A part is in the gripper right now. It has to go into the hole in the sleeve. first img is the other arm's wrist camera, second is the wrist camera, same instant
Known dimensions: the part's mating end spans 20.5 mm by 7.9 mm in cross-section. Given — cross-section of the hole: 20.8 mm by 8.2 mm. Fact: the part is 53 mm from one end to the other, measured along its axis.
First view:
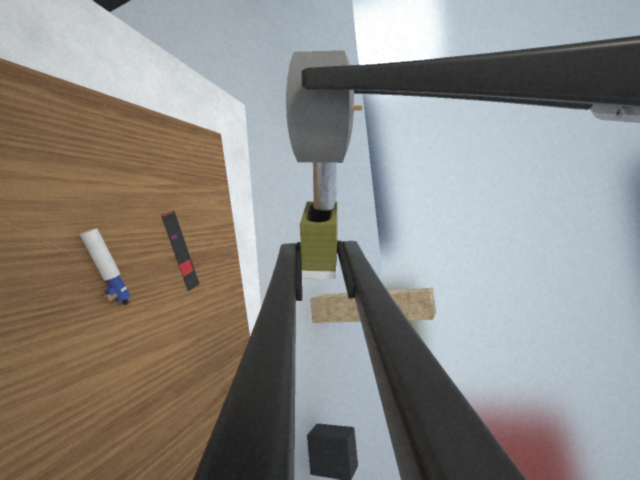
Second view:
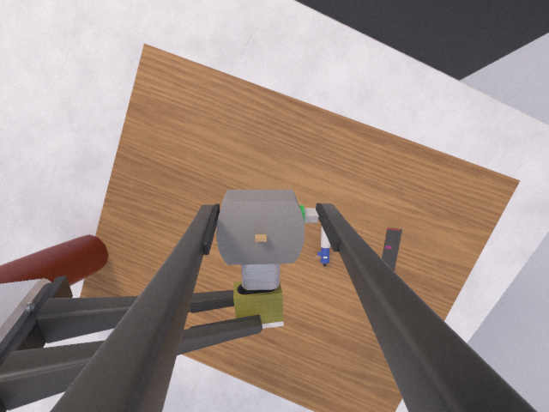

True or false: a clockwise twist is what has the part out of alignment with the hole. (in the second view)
True
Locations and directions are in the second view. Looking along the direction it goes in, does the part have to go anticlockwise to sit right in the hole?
Yes
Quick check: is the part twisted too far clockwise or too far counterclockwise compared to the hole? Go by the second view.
clockwise
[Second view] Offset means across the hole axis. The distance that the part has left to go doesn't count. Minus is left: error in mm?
2.0 mm
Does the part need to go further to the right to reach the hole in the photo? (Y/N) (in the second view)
N
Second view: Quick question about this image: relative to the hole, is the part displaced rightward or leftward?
It's displaced rightward.
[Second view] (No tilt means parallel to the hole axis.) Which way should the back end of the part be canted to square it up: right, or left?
It should be canted left.
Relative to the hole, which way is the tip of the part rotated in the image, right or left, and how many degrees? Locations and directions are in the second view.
Left, 2.9 degrees
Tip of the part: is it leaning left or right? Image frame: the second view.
Left.
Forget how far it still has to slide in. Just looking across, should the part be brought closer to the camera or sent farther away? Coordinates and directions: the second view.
farther away
